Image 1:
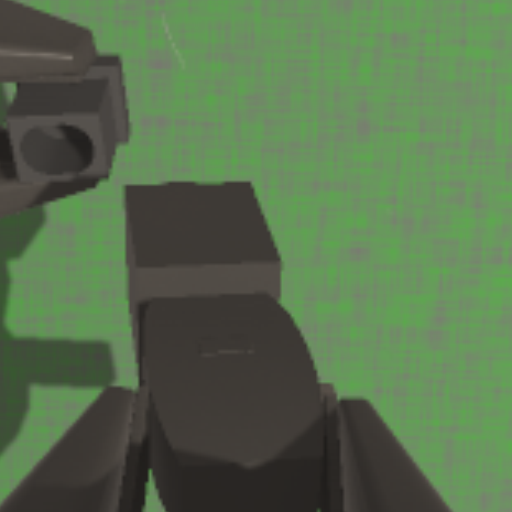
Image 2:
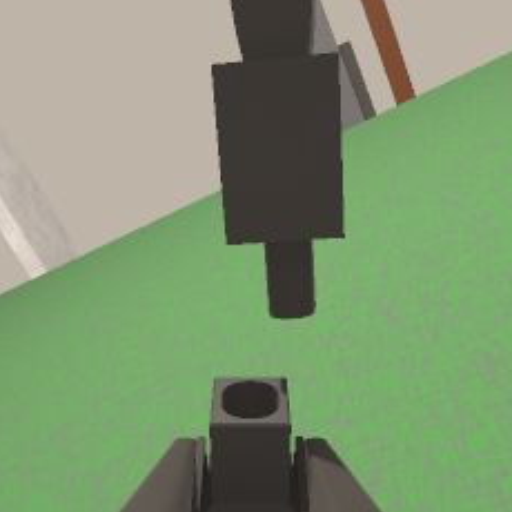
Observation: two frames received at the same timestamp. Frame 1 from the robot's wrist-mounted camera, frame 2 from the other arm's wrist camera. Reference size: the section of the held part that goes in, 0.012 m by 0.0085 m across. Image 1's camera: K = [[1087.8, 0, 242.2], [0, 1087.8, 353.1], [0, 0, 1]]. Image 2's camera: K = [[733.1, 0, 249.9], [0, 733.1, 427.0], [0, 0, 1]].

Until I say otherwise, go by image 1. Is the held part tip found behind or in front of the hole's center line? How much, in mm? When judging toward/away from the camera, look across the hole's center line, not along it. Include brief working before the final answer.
Image 1: tip at (178, 203), hole at (57, 149)
Image 2: tip at (292, 312), hole at (250, 399)
Let g be the gap along the axis, d the offset away from image 1's camera, and s the offset to the right in image 1
s ≈ 22.4 mm
In image 1 it looks 1.3 mm out along the axis: 0.49 g + 0.87 d - 0.1 s = 1.3
In image 2 it looks 15.9 mm out along the axis: 0.88 g - 0.16 d + 0.45 s = 15.9
Solving: g = 6.7 mm, d = 0.3 mm
So: 0.3 mm behind
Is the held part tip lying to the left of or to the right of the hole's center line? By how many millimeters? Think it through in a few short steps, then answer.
Tip at (178, 203), hole at (57, 149)
Gap along the axis ≈ 6.7 mm
Pushed straight in, it lands at (181, 184)
Its miss has a component of 128.7 px to the right
Scale that way ≈ 5.76 px/mm
Offset = 128.7 / 5.76 = 22.3 mm
So: 22.3 mm right
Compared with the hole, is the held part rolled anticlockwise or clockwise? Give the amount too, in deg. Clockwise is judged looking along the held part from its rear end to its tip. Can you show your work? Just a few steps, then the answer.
Across its tip, its midline runs from (146, 204) to (210, 202)
Matched to the hole, that would run from (146, 207) to (210, 199)
So it's rolled about 6° clockwise
So: 6° clockwise
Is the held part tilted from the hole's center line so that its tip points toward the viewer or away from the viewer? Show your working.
Tip at (178, 203)
50 mm back along its center line: (217, 360)
If it were straight, that would be at (152, 388)
The difference has a component of 37.9 px toward the viewer
At about 5.79 px/mm, that's 37.9 / 5.79 = 6.5 mm
Its rear end leans asin(6.5 / 50) = 7° that way, so its tip points away from the viewer
So: Away
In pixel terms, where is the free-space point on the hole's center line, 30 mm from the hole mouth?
(25, 241)
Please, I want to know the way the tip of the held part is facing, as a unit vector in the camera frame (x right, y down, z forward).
[-0.15, -0.54, 0.83]
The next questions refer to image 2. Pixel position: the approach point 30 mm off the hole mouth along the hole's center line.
(250, 214)
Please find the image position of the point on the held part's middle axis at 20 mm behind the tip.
(286, 198)
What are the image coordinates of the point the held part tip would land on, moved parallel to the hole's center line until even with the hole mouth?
(291, 345)
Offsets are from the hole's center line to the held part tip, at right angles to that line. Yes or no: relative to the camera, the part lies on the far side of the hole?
Yes
